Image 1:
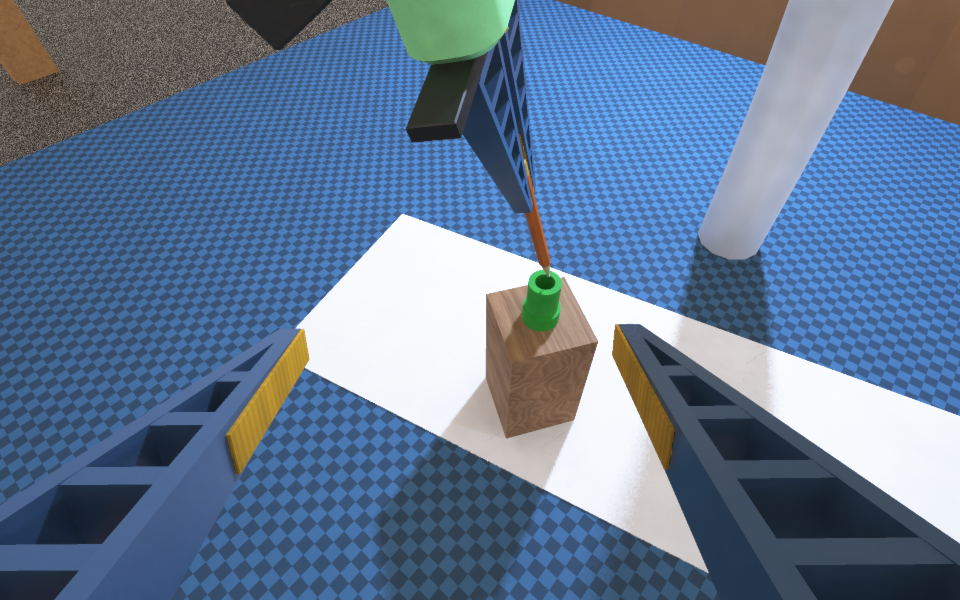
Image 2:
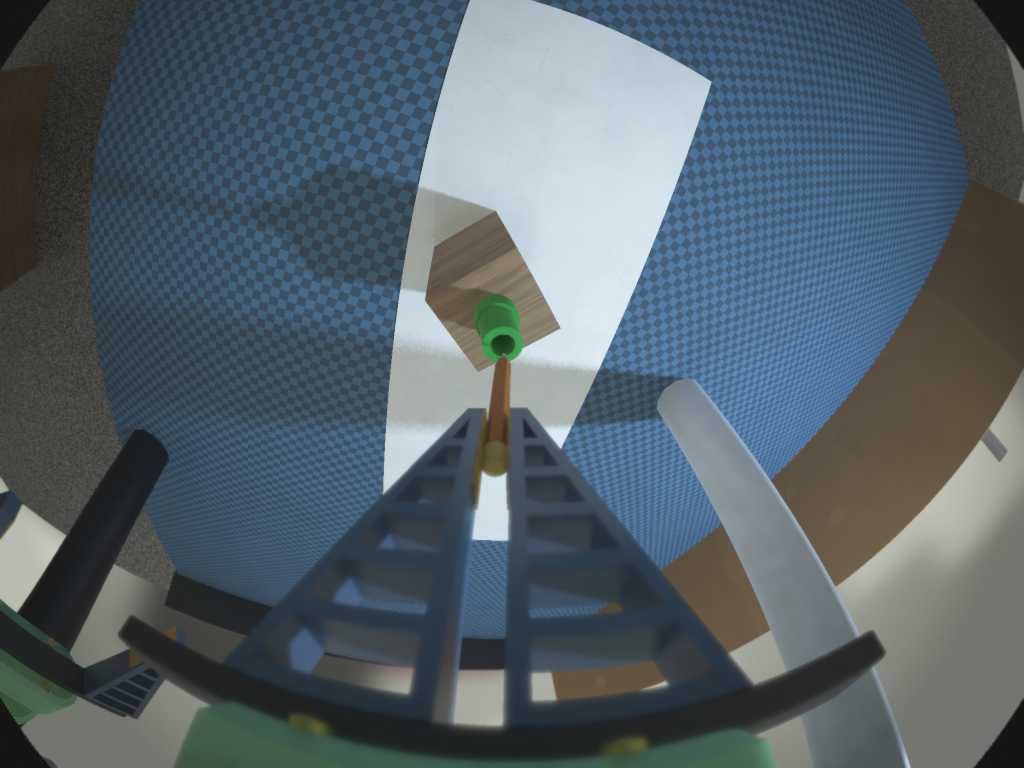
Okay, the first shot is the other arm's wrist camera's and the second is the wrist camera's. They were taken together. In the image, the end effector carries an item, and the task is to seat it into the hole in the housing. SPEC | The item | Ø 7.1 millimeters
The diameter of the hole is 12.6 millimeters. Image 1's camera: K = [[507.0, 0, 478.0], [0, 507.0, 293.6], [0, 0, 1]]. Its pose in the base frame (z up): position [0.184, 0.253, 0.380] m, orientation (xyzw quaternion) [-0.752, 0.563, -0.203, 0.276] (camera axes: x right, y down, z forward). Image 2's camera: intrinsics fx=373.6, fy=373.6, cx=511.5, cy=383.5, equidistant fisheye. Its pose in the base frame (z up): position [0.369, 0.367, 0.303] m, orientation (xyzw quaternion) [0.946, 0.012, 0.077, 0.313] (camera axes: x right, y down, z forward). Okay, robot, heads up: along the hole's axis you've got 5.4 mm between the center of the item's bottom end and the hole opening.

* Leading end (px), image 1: (548, 276)
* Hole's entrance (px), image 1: (545, 282)
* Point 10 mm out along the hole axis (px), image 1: (546, 270)
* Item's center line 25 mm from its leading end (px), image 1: (541, 251)
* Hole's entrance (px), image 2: (502, 345)
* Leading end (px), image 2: (504, 353)
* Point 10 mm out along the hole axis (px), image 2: (505, 356)
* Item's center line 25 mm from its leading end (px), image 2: (502, 373)
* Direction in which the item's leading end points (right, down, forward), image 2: [0.01, -0.40, 0.92]
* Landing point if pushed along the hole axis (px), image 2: (502, 348)
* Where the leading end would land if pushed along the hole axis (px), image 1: (547, 282)

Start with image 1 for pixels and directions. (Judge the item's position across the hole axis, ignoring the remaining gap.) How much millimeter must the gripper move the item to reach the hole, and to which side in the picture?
1.6 mm to the left

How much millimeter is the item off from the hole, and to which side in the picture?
1.6 mm to the right

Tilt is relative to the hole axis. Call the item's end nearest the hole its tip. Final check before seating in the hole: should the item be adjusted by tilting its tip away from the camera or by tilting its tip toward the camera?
It should be adjusted by tilting its tip 8° toward the camera.

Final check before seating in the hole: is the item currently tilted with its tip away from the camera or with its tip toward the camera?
It is tilted with its tip 8° away from the camera.

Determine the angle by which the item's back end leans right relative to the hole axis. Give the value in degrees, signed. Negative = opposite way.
-14

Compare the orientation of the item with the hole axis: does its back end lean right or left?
Left
